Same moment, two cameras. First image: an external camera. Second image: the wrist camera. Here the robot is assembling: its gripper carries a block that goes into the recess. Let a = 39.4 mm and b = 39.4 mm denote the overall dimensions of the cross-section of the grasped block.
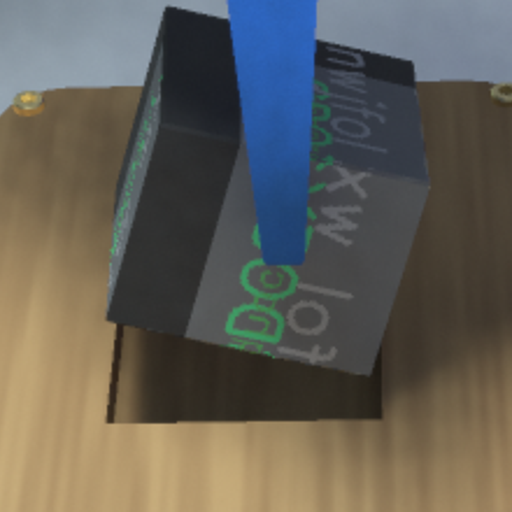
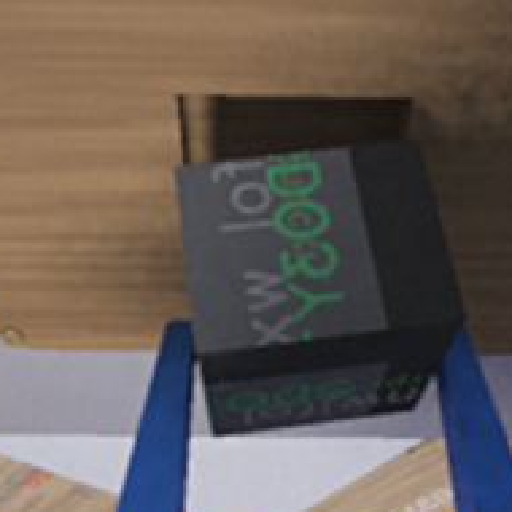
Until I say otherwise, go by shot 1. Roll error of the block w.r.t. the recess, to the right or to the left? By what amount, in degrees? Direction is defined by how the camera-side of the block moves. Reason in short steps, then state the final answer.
Across its leading end, its midline runs from x=113, y=254 to x=359, y=307
Matched to the recess, that would run from x=113, y=253 to x=360, y=308
So it's rolled about 1° to the right
Final answer: right, 1°

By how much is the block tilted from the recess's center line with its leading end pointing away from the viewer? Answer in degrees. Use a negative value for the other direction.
-8

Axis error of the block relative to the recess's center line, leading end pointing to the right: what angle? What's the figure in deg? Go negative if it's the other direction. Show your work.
Leading end at x=237, y=281
10 mm back along its center line: x=254, y=224
If it were straight, that would be at x=234, y=228
The difference has a component of 19.5 px to the right
At about 6.71 px/mm, that's 19.5 / 6.71 = 2.9 mm
Its rear end leans asin(2.9 / 10) = 17° that way, so its leading end points to the left
Final answer: -17

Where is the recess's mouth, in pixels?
x=248, y=331

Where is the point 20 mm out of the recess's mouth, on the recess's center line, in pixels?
x=242, y=227

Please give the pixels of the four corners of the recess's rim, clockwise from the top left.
x=124, y=250, x=379, y=245, x=382, y=419, x=105, y=424

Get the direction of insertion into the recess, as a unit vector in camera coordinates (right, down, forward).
[0.02, 0.86, 0.51]

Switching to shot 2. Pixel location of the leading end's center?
x=292, y=221

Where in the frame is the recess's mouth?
x=291, y=192

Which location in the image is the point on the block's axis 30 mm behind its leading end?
x=319, y=371

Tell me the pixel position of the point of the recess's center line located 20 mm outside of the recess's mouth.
x=292, y=264

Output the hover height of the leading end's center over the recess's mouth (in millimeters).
9.8 mm

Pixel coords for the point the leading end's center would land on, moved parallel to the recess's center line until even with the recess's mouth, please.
x=291, y=187

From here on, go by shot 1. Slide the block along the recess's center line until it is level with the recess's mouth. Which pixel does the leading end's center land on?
x=240, y=331

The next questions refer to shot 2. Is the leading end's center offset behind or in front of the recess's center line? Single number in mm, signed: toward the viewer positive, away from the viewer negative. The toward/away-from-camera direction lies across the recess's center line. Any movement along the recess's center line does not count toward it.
1.2
